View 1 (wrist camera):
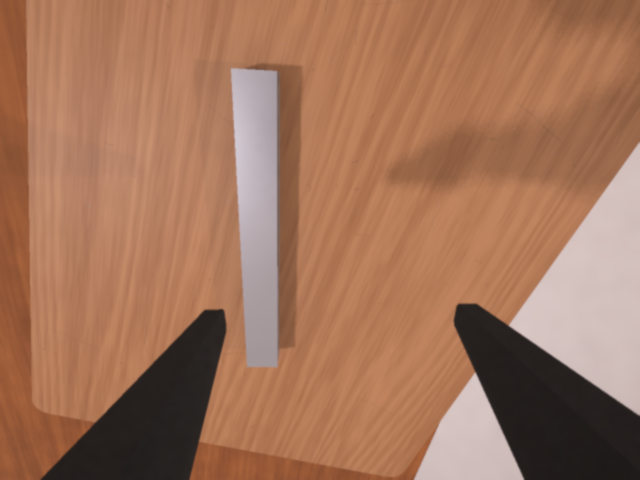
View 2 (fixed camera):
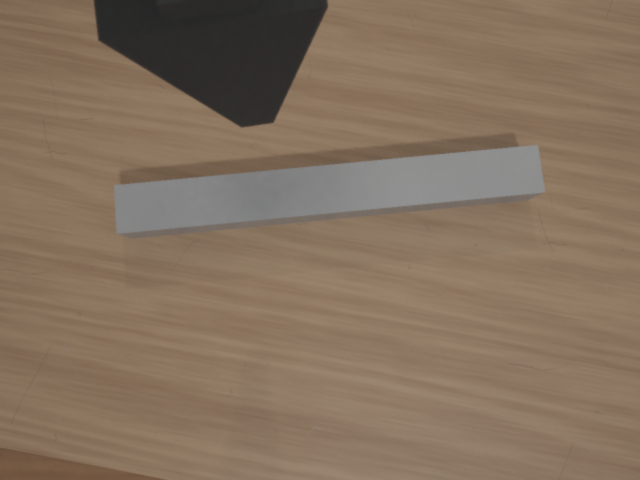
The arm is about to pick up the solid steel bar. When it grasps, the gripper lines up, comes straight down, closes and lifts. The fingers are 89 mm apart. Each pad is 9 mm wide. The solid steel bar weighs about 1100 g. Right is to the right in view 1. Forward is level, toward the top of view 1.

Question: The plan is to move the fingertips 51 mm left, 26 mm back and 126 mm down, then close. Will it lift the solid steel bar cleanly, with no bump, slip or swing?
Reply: Yes.

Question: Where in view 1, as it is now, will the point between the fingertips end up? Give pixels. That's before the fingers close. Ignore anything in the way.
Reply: (260, 242)

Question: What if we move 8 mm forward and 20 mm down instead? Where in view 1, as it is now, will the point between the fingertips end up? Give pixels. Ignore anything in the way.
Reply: (338, 272)

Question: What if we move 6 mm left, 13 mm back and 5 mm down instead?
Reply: (324, 334)
